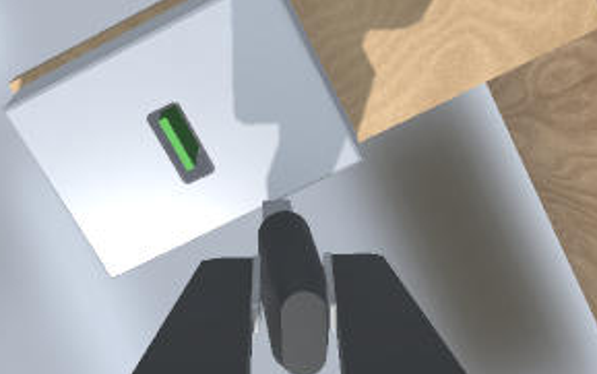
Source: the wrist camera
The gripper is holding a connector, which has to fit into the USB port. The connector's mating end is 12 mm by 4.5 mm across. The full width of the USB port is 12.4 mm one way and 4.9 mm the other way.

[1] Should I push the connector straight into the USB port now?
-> No. Tilt the connector's tail end 5° left and 3° to the far side, pivoting on its tip. Roll it 25° counterclockwise, as seen from its tail end. Move the connector 17.2 mm left and 12.4 mm to the near side. Then guide it straight in.
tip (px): (277, 233)
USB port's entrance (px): (181, 143)
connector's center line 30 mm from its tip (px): (298, 312)
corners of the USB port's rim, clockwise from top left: (148, 117), (175, 104), (212, 169), (186, 182)
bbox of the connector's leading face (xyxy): [261, 198, 291, 268]
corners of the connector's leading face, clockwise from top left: (261, 200), (289, 198), (291, 266), (264, 268)
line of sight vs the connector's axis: 22°
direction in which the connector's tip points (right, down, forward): [-0.11, -0.38, 0.92]
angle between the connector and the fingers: 6°
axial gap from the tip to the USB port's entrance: 3.2 mm
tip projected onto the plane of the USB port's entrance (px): (277, 225)
